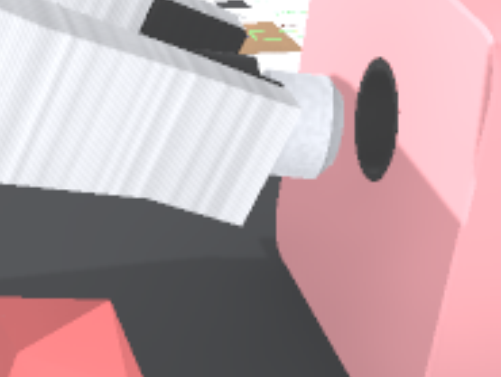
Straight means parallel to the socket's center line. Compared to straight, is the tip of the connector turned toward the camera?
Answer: Yes

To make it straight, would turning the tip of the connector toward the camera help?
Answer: No

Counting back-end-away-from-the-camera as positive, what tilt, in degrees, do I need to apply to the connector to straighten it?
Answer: -5 degrees

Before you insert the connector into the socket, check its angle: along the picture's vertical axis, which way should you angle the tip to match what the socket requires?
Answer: Up

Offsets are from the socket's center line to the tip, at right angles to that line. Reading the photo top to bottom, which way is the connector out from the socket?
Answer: Toward the bottom

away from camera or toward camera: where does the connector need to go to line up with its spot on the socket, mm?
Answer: away from camera, 3.2 mm

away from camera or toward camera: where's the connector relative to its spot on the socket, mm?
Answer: toward camera, 3.2 mm

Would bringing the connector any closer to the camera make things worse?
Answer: Yes
